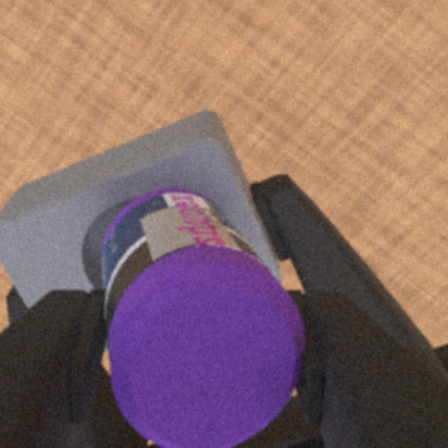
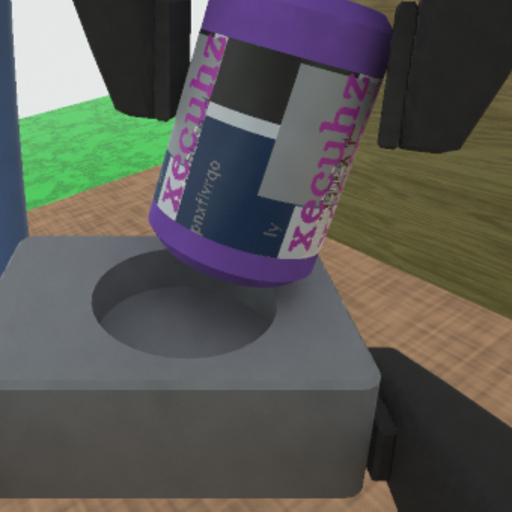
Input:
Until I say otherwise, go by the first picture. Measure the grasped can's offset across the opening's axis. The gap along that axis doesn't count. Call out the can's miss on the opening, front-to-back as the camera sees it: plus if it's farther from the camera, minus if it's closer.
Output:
-5.3 mm
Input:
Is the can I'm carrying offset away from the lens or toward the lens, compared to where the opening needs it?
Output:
It's offset toward the lens.
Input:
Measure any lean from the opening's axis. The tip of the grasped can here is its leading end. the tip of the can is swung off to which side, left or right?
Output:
left
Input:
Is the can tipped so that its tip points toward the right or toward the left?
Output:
Its tip points toward the left.
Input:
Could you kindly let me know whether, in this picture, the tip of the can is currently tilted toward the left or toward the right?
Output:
The tip is tilted toward the left.
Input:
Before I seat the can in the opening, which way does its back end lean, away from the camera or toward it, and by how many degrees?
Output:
Toward the camera, by 12 degrees.
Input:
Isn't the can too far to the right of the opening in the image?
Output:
Yes
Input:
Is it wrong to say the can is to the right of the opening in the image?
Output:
No
